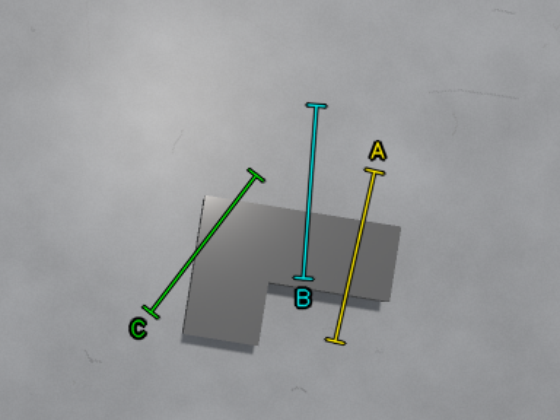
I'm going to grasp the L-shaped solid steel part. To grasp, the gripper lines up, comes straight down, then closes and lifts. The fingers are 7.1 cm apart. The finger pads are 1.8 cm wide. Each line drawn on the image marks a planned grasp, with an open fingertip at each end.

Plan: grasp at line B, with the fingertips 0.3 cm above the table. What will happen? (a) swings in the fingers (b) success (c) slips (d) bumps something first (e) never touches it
d
